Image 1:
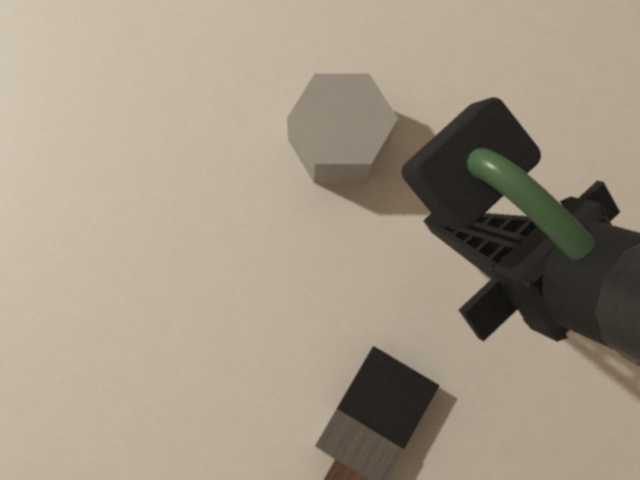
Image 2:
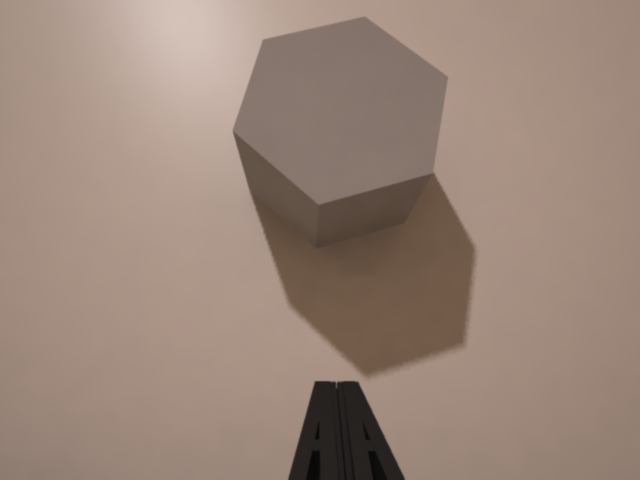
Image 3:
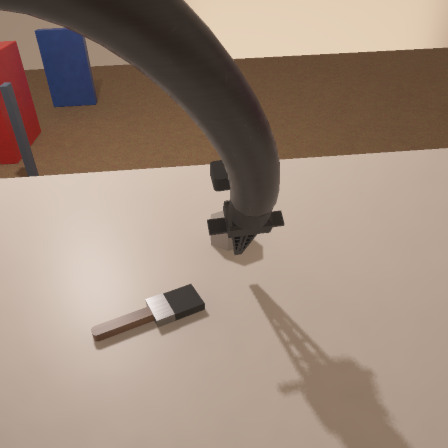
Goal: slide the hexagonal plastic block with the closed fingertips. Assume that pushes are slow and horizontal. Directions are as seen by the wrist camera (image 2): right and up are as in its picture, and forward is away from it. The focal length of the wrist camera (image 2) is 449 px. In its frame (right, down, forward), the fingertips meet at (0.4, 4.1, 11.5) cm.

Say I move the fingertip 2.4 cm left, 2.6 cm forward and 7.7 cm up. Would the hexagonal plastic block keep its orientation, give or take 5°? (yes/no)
no

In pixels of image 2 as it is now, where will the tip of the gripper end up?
(255, 122)
